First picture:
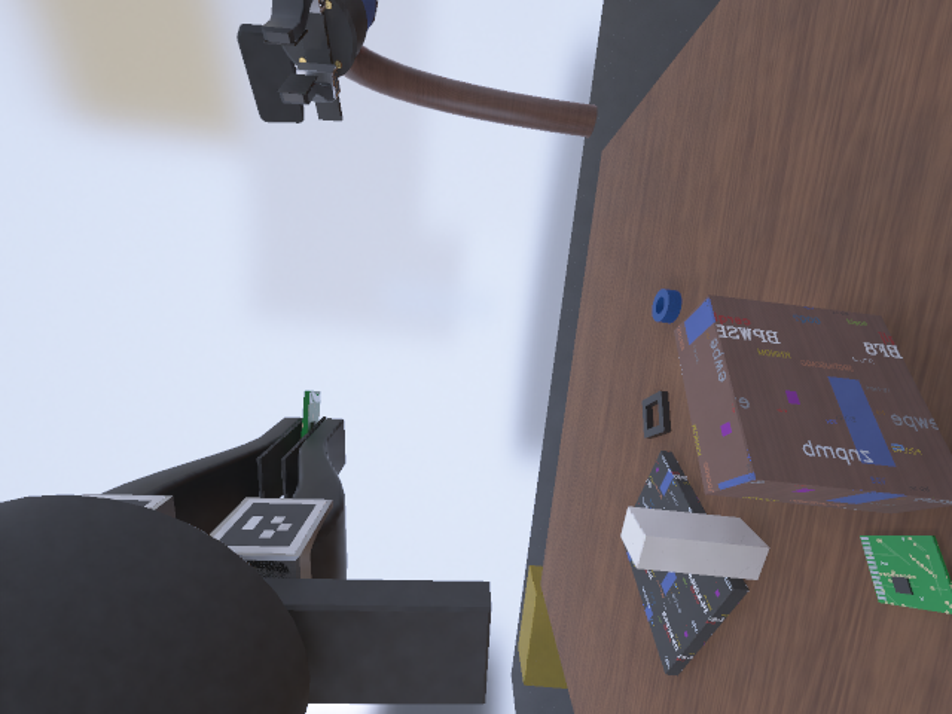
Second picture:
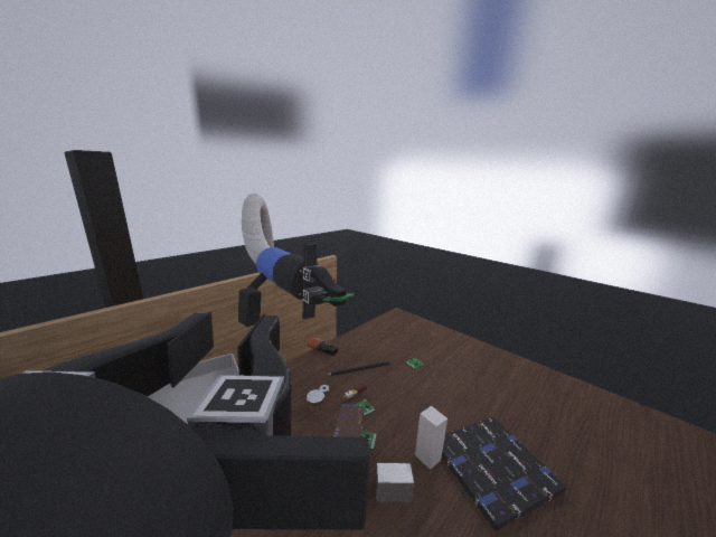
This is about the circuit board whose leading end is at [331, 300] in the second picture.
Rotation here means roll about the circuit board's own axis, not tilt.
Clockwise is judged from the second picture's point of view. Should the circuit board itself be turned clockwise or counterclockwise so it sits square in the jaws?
Clockwise
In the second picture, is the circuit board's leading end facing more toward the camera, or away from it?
Toward
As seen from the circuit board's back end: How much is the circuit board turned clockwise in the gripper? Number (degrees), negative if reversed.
13
